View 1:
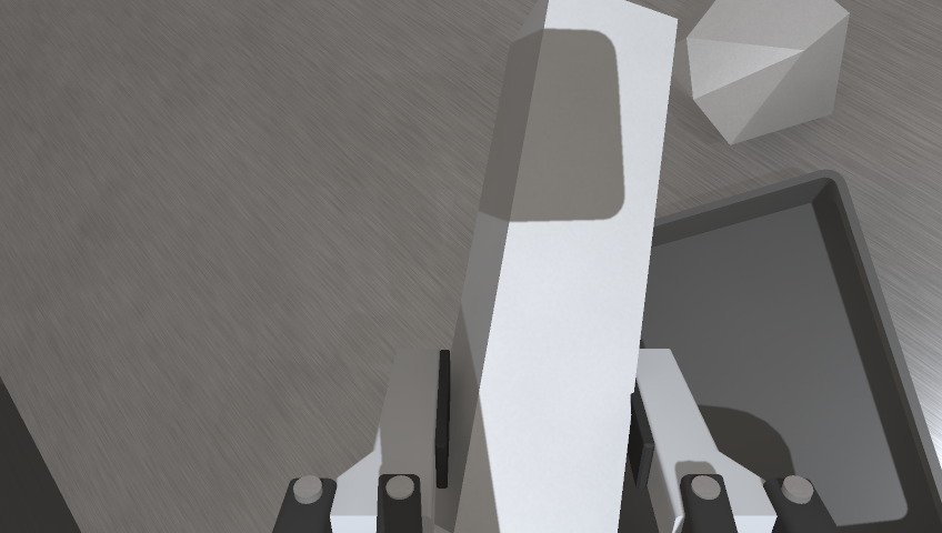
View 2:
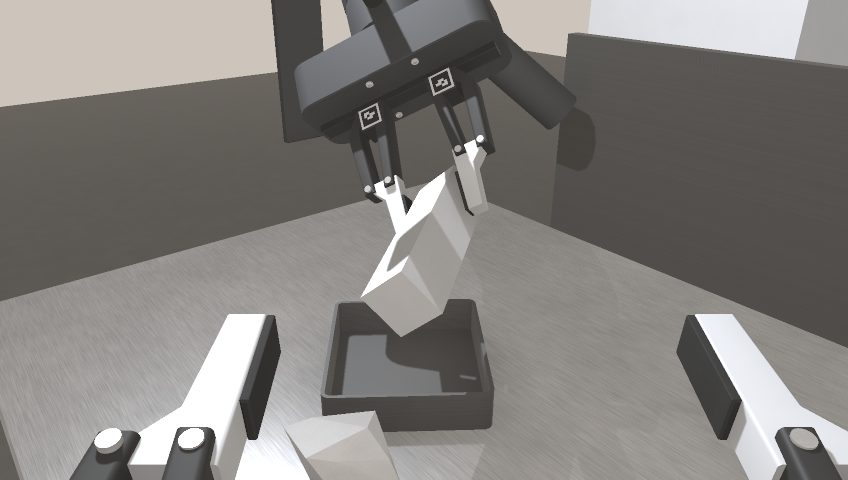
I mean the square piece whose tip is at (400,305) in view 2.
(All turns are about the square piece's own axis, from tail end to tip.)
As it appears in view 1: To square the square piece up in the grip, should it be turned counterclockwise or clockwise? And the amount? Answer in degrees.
Counterclockwise, 15.4°
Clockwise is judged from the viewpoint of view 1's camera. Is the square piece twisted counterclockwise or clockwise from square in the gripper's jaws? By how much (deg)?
Clockwise, 15.4°
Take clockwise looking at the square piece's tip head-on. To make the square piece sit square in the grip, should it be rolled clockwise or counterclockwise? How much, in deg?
Clockwise, 15.4°
